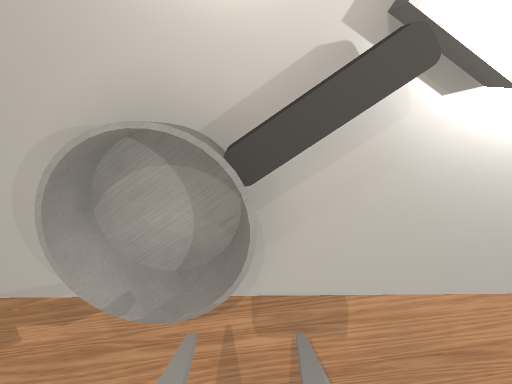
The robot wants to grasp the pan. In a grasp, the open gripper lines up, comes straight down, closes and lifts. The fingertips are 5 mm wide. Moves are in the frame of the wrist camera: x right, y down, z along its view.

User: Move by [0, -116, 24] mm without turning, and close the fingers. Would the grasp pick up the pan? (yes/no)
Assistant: no

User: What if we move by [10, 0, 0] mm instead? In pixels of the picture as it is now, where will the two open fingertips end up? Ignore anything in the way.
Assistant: [217, 336] and [317, 335]

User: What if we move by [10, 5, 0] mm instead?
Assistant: [216, 347] and [316, 346]

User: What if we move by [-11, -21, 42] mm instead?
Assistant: [190, 271] and [269, 270]
